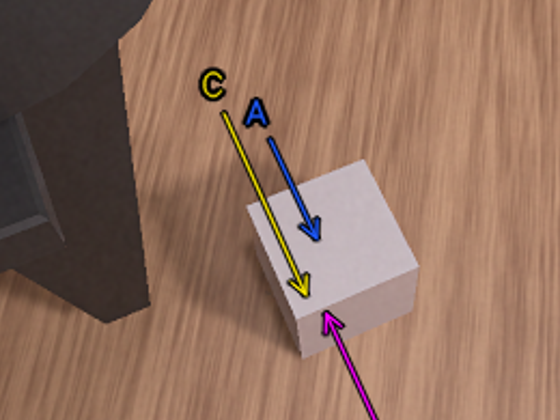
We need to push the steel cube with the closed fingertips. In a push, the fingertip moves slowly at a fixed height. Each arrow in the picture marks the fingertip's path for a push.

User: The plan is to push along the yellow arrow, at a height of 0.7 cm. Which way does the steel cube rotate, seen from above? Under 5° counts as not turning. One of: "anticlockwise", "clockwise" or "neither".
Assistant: anticlockwise

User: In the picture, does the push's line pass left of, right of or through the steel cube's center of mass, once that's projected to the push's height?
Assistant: Left of it

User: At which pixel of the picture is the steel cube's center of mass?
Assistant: (332, 260)

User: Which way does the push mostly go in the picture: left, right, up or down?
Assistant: down

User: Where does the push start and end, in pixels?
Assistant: From (224, 113) to (305, 294)
